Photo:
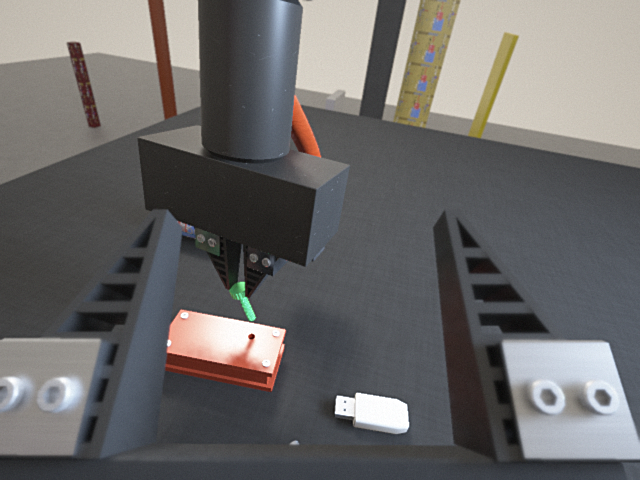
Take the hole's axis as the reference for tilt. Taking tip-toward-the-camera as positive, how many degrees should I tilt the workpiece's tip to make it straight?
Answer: -5 degrees
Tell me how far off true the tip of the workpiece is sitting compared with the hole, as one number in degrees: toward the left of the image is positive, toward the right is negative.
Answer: -18°
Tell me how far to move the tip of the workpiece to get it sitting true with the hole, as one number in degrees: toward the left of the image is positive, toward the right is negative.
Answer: 18°
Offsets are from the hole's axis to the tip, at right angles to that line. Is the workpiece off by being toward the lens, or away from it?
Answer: Away from the lens, 6.5 mm.
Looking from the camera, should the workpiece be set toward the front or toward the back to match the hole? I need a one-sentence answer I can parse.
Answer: It should be set toward the front.
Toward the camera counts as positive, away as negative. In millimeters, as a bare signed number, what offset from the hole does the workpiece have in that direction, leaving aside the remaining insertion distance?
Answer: -6.5
